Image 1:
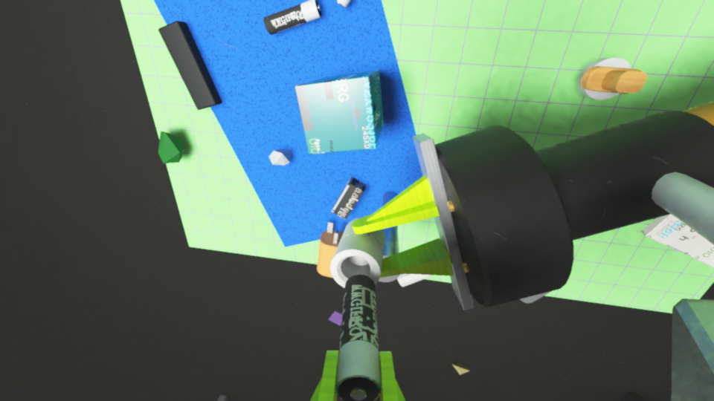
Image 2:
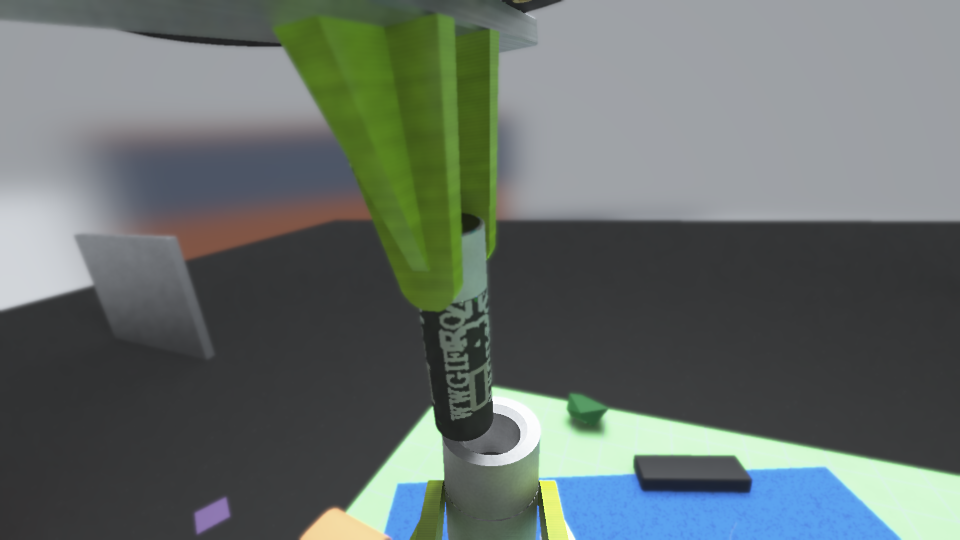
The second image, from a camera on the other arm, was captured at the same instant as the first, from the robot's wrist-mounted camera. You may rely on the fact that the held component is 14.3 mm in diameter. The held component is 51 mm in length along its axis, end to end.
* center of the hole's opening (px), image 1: (355, 271)
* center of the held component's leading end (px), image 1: (360, 286)
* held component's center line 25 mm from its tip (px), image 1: (359, 328)
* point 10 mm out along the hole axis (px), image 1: (351, 284)
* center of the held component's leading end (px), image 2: (464, 417)
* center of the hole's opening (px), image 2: (490, 427)
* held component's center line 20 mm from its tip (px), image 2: (458, 352)
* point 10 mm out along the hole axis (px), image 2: (490, 392)
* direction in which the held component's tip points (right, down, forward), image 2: [0.05, 0.90, 0.44]
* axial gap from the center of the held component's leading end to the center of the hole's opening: 3.5 mm
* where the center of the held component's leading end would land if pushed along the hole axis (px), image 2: (464, 429)
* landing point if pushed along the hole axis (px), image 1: (361, 281)
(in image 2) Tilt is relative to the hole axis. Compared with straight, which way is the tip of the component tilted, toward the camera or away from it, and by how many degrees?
Away from the camera, 8°
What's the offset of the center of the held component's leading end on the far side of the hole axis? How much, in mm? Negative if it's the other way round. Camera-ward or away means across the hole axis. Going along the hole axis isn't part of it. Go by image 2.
-0.7
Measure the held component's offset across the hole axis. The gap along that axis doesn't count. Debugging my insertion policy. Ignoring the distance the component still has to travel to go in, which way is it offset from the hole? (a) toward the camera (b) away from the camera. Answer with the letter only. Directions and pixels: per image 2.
a
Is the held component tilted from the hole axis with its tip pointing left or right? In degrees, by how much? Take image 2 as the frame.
2° right
